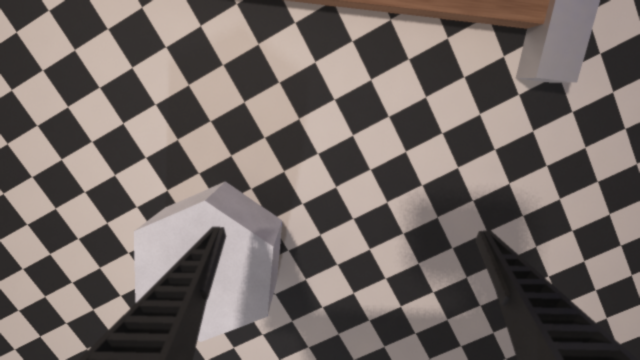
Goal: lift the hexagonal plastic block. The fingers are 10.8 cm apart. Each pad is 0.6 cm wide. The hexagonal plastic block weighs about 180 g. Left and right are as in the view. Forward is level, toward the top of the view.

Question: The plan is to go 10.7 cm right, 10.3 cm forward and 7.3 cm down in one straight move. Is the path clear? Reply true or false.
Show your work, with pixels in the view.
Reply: Path of the gripper's tip: (350, 233) to (543, 8)
Height above the table: 7.7 cm to 0.4 cm
After 15.5 cm, a finger hits the hammer at (430, 13).
Answer: false
